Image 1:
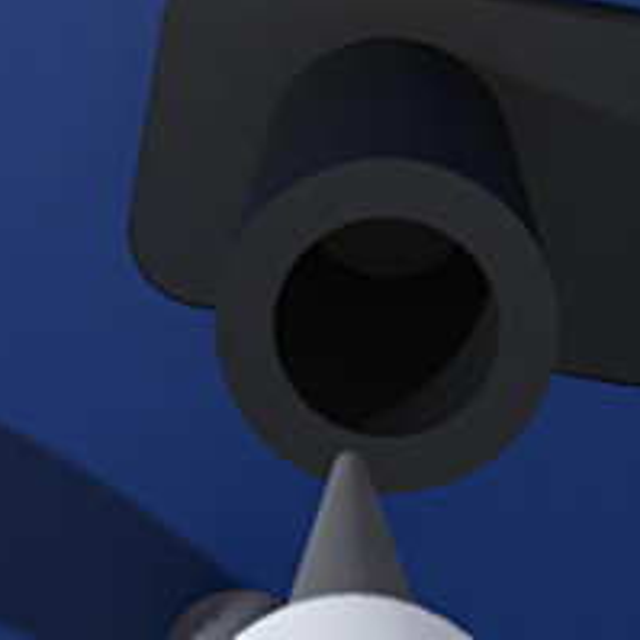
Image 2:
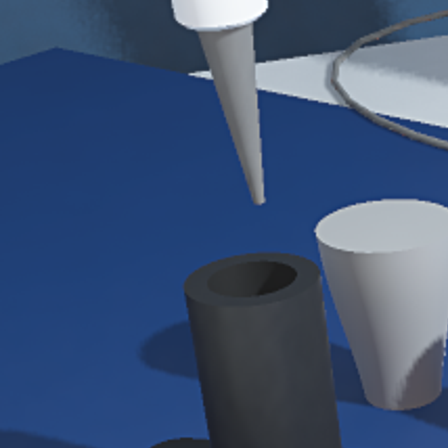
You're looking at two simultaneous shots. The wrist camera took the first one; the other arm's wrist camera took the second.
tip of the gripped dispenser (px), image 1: [350, 466]
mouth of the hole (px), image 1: [386, 327]
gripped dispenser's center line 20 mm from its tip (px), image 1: [351, 590]
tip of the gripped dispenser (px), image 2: [259, 202]
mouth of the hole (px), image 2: [252, 278]
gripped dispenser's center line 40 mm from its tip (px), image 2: [221, 11]
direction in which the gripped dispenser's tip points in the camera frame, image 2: [0.07, 0.82, 0.57]
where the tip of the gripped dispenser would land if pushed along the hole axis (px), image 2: [268, 269]
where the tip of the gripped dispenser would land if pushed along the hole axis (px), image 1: [355, 383]

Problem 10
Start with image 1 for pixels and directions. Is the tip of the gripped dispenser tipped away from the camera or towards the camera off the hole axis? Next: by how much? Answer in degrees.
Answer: away, 5°

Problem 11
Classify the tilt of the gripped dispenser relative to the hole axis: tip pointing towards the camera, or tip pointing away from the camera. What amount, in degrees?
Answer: away, 5°

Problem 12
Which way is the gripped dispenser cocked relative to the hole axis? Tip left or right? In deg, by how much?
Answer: left, 2°

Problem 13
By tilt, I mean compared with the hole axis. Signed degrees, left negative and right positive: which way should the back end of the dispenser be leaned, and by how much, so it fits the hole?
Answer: -2°

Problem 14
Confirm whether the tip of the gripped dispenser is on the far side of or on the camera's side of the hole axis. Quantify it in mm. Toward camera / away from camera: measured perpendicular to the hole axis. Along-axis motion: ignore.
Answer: far side, 4.8 mm

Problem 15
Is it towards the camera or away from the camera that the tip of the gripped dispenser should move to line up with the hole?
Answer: towards

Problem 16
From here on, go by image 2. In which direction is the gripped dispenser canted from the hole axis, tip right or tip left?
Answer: right

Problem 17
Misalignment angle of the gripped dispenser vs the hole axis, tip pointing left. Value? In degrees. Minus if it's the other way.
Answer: -3

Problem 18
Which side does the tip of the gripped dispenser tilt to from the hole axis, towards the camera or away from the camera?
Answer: away

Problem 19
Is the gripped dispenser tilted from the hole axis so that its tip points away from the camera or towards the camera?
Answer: away
